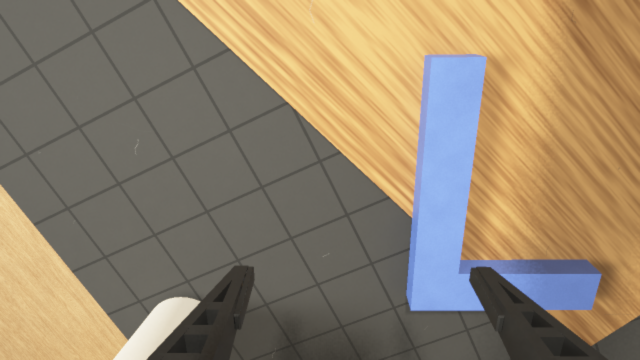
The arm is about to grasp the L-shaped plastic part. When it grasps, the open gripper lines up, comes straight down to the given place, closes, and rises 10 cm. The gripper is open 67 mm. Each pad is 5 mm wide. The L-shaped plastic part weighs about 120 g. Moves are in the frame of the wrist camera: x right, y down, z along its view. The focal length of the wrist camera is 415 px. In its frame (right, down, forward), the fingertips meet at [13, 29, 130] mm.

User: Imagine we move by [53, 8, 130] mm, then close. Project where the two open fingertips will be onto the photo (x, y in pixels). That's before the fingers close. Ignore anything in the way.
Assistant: [371, 239] and [478, 239]

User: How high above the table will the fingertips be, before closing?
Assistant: 21 mm

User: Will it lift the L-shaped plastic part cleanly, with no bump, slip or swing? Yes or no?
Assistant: No

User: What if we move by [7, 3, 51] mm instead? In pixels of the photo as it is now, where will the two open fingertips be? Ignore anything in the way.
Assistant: [289, 252] and [442, 253]

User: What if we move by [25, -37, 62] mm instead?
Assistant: [329, 162] and [475, 162]

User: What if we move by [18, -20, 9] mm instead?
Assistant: [313, 207] and [514, 208]
